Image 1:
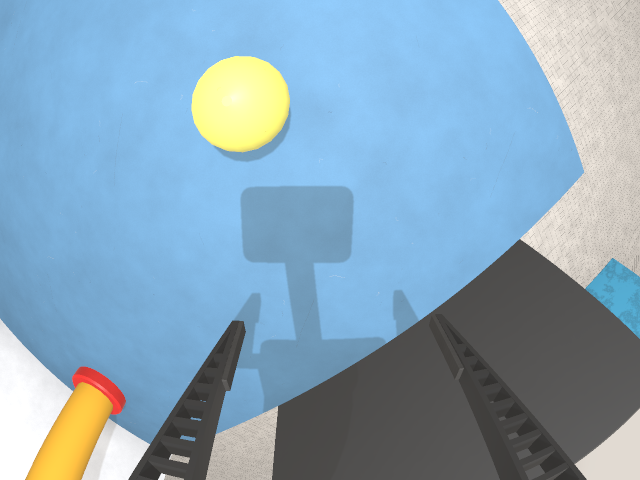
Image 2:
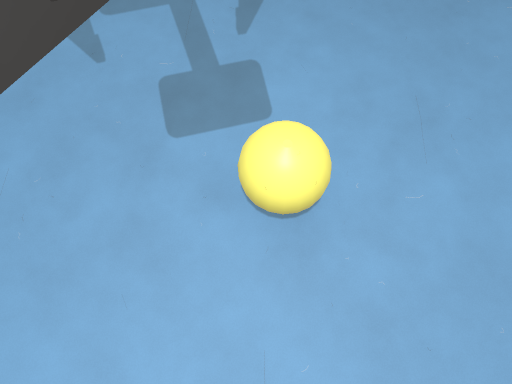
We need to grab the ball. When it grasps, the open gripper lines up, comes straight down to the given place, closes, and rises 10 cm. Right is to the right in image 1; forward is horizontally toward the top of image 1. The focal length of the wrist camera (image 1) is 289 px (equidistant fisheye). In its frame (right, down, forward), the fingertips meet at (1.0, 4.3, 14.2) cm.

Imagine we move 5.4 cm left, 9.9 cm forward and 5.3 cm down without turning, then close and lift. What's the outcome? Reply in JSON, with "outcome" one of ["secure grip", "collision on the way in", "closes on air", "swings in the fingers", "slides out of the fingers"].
{"outcome": "secure grip"}

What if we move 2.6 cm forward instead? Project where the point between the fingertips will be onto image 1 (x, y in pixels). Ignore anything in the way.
(341, 282)

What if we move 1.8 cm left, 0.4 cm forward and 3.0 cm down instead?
(305, 287)

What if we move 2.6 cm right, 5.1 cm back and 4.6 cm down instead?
(367, 336)

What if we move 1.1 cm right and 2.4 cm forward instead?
(364, 285)

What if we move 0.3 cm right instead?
(344, 325)

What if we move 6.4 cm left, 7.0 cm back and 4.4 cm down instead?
(249, 357)

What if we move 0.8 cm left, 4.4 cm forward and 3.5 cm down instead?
(321, 219)
